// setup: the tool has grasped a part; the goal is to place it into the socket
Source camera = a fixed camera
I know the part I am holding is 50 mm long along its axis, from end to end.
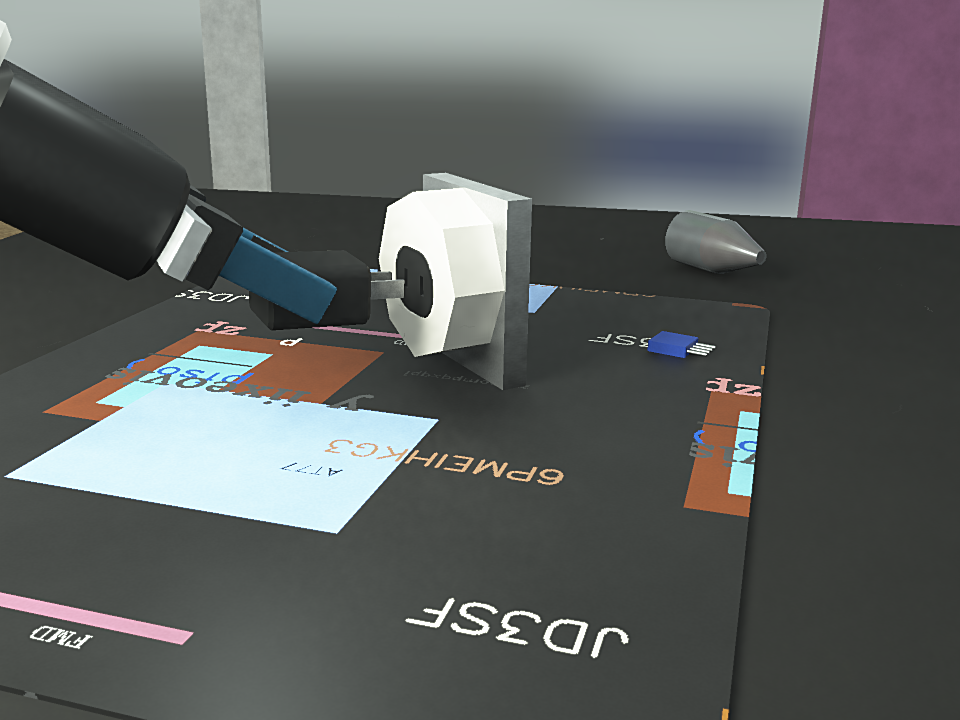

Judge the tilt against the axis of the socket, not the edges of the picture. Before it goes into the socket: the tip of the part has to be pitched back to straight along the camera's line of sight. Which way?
Away from the lens

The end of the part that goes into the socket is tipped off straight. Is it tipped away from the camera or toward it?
toward

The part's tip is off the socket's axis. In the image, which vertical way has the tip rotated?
Down

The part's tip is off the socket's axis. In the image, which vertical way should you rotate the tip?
Up
